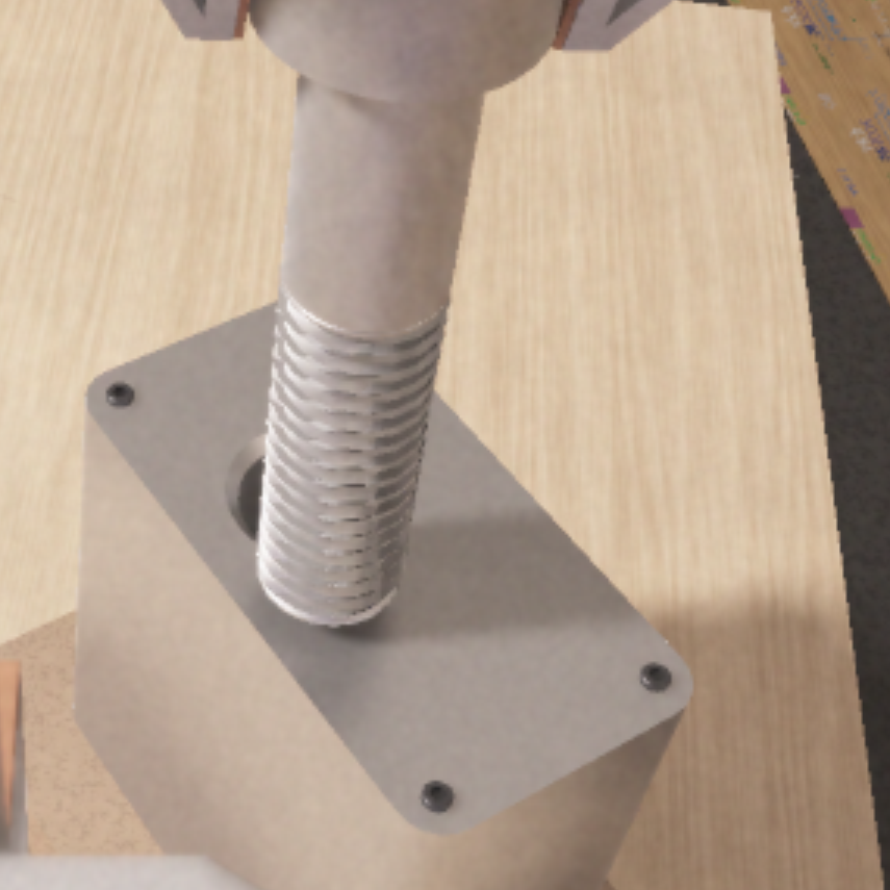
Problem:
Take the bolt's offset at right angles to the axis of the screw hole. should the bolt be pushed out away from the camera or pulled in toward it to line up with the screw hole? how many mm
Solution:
pushed out away from the camera, 16.4 mm
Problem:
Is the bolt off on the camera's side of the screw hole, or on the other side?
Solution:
the camera's side
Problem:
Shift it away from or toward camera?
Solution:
Away
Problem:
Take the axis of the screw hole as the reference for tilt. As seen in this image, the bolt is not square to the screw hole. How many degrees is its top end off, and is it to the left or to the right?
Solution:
2 degrees, to the left
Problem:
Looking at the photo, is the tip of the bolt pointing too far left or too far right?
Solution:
It's pointing too far right.
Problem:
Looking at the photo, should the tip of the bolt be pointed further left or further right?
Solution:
It should be pointed further left.
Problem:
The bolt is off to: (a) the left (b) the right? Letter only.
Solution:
b
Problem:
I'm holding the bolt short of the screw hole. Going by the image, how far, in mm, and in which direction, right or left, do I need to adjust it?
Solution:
3.9 mm, left
